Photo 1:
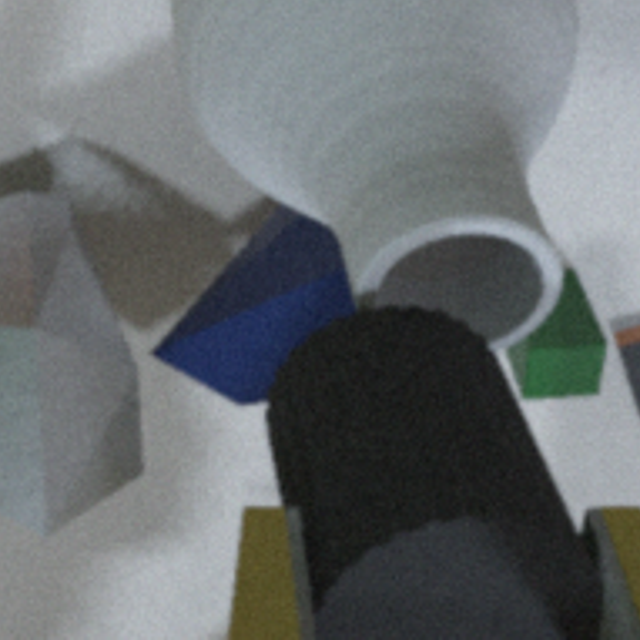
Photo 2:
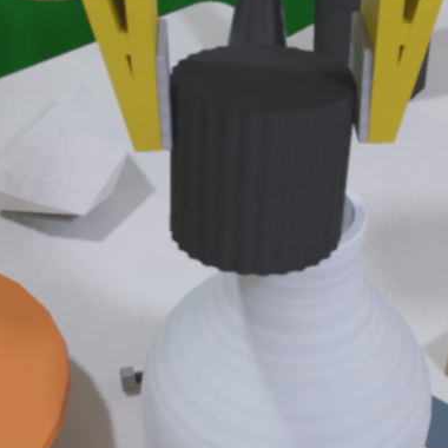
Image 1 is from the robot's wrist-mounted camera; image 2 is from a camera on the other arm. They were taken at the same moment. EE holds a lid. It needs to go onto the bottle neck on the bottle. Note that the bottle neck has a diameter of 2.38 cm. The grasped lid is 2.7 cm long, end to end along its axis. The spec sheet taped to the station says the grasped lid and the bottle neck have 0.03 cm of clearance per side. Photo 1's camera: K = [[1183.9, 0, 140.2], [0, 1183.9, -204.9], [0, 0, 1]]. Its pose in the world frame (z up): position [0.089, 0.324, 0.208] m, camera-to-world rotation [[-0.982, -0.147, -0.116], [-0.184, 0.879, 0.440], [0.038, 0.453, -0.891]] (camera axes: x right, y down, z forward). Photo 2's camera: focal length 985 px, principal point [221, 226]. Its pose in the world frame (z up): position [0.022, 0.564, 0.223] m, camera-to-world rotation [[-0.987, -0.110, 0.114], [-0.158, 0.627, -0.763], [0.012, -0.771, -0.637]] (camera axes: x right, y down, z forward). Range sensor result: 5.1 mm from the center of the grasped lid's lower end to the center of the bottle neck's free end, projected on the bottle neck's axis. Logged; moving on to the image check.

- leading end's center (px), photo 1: [385, 404]
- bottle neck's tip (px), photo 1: [460, 294]
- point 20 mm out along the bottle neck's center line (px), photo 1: [515, 460]
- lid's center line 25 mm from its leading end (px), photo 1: [452, 612]
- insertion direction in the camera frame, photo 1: [-0.04, -0.45, 0.89]
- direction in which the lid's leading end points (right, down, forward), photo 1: [-0.06, -0.30, 0.95]
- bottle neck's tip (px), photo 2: [299, 209]
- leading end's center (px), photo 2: [255, 229]
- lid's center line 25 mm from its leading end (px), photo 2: [263, 87]
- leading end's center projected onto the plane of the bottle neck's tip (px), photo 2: [254, 253]
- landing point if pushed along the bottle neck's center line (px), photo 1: [375, 365]

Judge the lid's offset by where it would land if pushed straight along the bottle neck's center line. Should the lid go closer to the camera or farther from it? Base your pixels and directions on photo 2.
Farther

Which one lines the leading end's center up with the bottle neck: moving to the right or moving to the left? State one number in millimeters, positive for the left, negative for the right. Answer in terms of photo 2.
-7

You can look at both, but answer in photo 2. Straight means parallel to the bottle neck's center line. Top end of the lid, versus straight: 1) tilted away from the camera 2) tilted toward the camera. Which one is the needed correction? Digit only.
2

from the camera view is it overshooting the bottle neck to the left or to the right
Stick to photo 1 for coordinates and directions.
to the left

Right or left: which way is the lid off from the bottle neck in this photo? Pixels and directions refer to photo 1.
It's off to the left.
